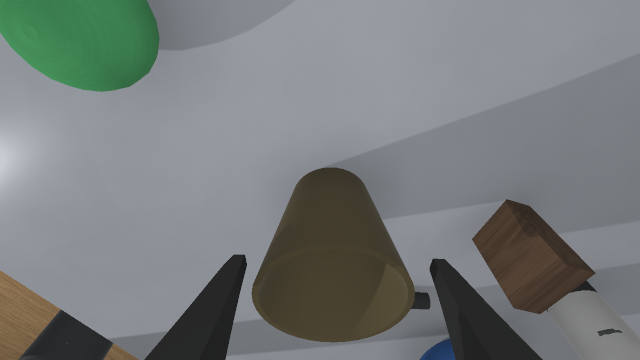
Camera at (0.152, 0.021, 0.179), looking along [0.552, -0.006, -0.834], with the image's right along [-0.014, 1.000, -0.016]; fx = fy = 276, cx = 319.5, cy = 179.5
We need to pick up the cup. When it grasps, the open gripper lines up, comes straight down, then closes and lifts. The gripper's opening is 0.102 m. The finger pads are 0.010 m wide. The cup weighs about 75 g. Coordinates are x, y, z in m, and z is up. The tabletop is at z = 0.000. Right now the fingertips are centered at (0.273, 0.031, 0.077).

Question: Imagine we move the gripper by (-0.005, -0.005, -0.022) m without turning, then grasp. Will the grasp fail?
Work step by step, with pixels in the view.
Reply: Open fingertips: (246, 225) and (413, 228)
Their height above the table: 0.055 m
Way in: clear.
The fingers overlap it by 0.036 m from their tips.
Width at the pads: 0.083 m
Once gripped, the pads press on it about 5° from head-on.
Weight: about 75 g
Center of mass: (331, 236), 0.021 m horizontally from the middle of where it's gripped
The pads can hold that.
Answer: No
